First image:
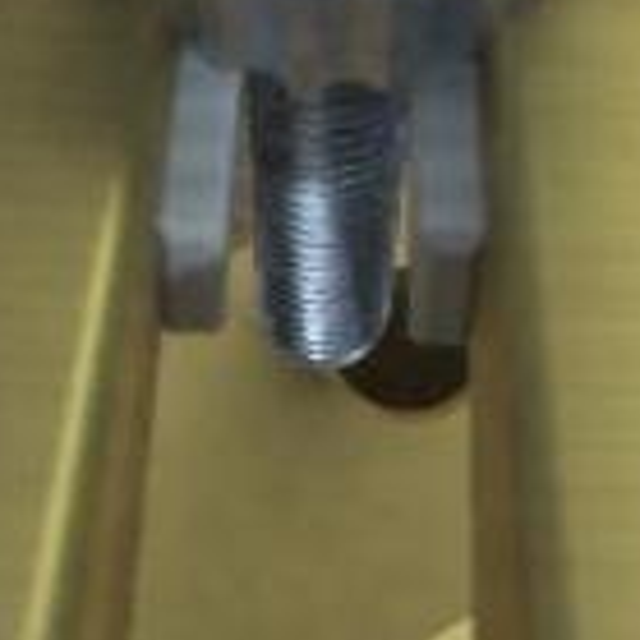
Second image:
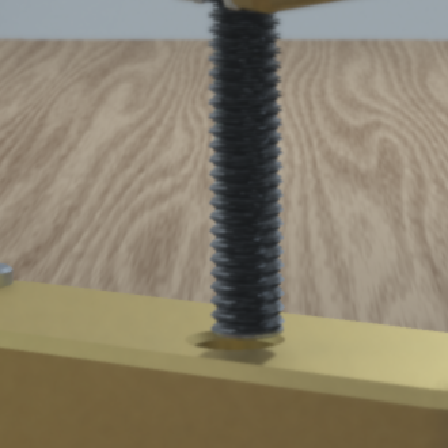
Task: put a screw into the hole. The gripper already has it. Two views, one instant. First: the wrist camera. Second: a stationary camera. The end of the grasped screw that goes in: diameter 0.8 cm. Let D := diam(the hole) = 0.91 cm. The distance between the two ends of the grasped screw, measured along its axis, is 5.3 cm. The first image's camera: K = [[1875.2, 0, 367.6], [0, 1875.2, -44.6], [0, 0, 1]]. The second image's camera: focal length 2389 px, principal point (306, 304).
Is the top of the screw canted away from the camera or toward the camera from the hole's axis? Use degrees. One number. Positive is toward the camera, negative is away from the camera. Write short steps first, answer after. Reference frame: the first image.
If it were straight, the screw would be seen about 20° from end-on
It's seen about 21° from end-on
Its top leans 21 - 20 = 1° away from the camera, so its tip points toward the camera
Answer: -1
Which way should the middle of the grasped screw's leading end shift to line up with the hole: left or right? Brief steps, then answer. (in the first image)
Tip at (322, 306), hole at (407, 332)
Gap along the axis ≈ 1.8 mm
Pushed straight in, it lands at (322, 317)
Its miss has a component of 86.0 px left
Scale that way ≈ 16.82 px/mm
Offset = 86.0 / 16.82 = 5.1 mm
Answer: Right
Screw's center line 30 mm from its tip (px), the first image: (329, 63)
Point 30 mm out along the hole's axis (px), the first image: (444, 109)
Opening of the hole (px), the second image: (234, 339)
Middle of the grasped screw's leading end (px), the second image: (247, 332)
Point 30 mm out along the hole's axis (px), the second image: (234, 63)
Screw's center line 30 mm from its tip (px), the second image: (244, 51)
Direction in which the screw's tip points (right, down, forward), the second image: [0.01, 0.98, 0.21]
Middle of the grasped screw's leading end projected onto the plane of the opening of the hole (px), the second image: (247, 349)
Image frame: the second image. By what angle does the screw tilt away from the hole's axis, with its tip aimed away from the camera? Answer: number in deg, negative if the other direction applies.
1
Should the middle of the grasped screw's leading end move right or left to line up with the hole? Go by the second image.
Left
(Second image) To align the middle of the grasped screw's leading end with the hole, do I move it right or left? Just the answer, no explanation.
Left
